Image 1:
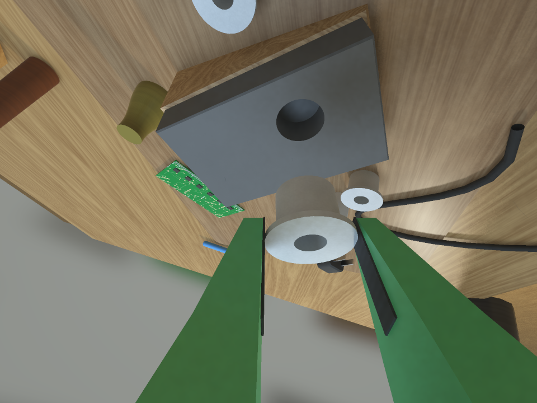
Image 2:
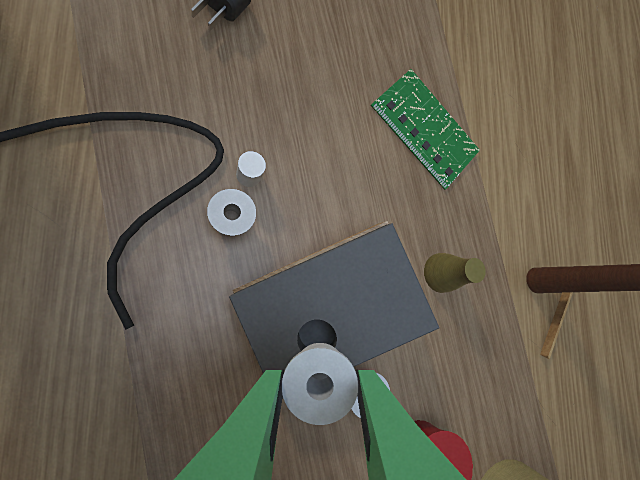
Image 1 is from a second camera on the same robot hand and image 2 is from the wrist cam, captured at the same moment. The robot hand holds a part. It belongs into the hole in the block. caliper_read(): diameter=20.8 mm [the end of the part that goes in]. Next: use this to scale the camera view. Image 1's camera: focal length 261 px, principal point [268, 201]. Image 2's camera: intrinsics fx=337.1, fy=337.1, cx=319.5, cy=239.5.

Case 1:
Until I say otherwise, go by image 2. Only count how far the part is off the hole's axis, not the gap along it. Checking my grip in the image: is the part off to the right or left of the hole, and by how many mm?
Right, 2 mm

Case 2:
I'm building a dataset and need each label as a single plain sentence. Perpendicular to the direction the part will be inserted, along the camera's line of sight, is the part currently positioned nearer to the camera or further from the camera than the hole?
It is positioned nearer to the camera.
